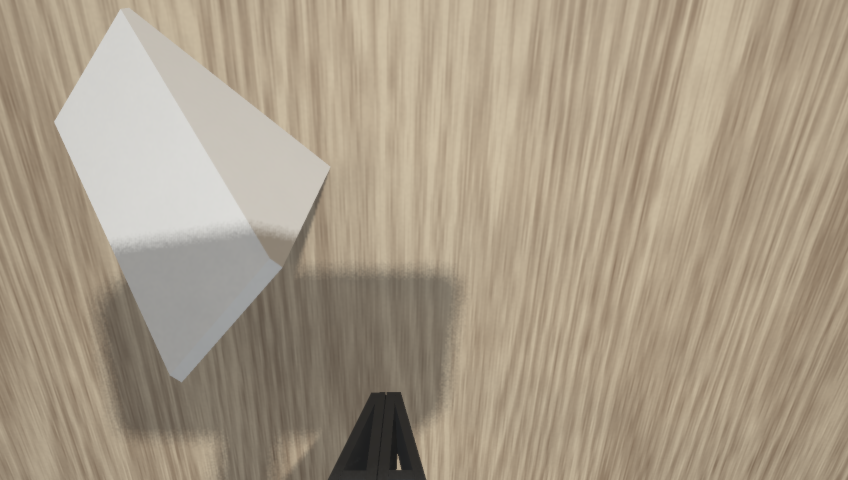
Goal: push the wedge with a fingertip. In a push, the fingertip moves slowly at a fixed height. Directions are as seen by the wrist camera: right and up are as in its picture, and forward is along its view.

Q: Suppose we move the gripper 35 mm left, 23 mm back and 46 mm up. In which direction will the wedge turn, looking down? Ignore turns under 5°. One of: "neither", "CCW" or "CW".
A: CW

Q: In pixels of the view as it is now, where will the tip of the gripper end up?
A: [180, 193]

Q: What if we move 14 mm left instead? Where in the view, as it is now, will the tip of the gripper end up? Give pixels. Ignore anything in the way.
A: [322, 416]
